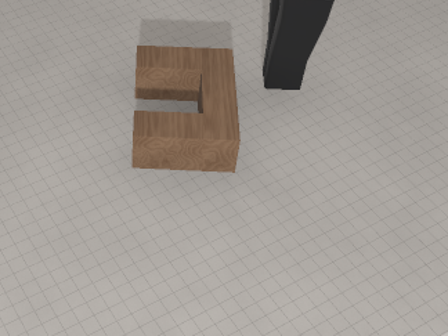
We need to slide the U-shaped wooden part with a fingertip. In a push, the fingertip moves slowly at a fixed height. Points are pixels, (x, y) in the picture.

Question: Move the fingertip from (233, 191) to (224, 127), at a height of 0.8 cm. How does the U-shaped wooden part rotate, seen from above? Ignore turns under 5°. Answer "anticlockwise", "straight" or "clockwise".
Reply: anticlockwise
